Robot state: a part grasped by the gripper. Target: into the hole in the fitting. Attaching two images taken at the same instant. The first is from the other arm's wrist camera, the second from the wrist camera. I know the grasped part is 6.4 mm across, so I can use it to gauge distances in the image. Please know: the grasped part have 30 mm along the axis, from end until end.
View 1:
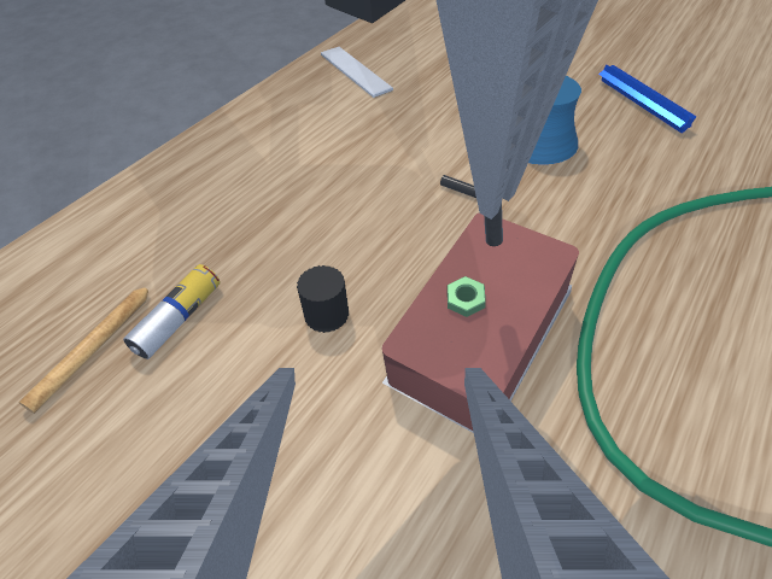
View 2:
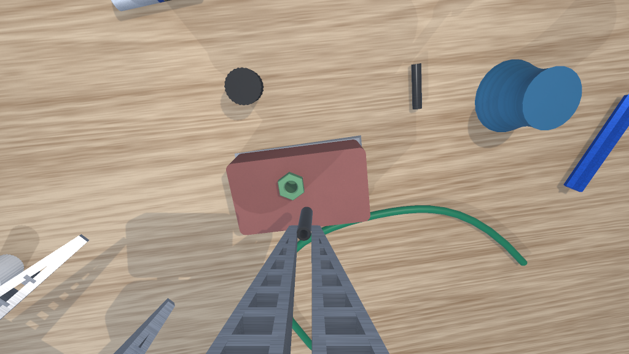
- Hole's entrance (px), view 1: (466, 292)
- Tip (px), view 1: (494, 240)
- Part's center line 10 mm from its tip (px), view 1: (493, 221)
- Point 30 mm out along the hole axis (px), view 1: (468, 245)
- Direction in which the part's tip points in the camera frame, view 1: [0.18, 0.62, 0.76]
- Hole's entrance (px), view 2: (290, 187)
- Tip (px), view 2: (306, 212)
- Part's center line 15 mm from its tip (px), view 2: (305, 222)
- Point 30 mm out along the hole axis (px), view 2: (287, 207)
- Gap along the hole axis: 26.6 mm
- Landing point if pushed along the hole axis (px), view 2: (307, 194)
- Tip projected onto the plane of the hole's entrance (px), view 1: (489, 282)

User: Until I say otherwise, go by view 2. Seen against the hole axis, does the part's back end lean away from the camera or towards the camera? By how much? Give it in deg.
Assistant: 6 degrees towards

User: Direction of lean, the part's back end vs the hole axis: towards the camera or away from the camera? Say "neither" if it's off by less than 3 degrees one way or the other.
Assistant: Towards

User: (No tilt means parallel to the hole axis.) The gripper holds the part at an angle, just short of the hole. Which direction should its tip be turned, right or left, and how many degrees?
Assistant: Left, 3 degrees

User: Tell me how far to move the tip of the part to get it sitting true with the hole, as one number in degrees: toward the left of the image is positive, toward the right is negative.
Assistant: 3°

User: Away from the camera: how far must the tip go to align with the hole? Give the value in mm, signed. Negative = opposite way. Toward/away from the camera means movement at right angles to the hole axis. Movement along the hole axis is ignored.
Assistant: -3.5
